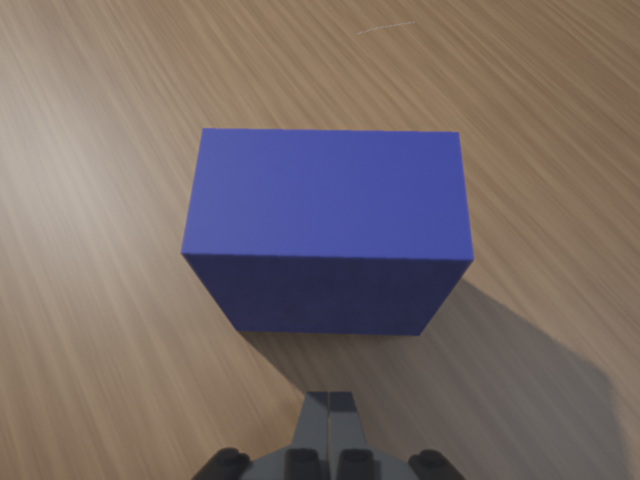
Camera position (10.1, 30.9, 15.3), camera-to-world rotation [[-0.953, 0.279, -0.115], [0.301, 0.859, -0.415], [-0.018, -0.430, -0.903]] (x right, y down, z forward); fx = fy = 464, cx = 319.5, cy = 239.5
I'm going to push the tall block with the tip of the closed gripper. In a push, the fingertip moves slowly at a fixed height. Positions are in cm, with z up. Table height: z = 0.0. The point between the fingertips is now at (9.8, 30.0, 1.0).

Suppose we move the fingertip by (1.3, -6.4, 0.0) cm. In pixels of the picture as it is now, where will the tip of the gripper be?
(234, 246)

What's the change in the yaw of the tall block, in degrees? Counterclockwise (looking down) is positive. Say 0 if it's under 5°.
-45

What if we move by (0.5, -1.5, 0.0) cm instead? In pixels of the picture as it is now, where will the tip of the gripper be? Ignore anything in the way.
(297, 381)
